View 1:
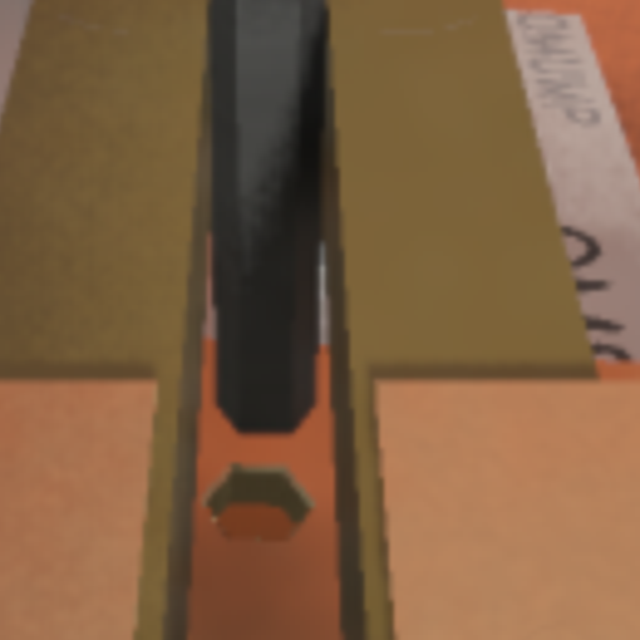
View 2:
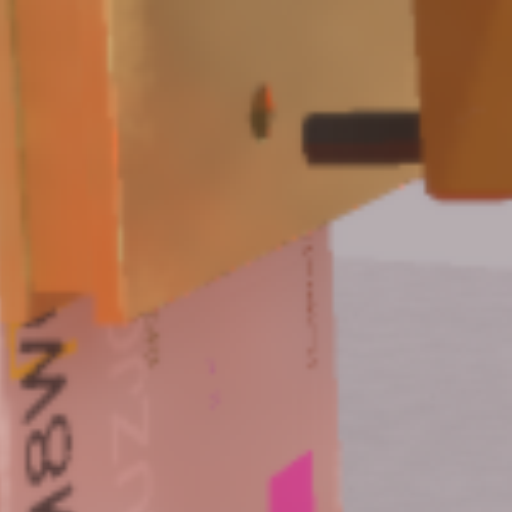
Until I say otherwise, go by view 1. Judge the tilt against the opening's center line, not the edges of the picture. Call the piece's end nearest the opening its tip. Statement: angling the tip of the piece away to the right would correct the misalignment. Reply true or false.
false
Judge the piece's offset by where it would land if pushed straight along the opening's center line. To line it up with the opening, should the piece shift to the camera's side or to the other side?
the camera's side
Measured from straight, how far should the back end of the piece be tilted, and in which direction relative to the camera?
2°, away from the camera
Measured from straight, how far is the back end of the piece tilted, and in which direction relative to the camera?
2°, toward the camera
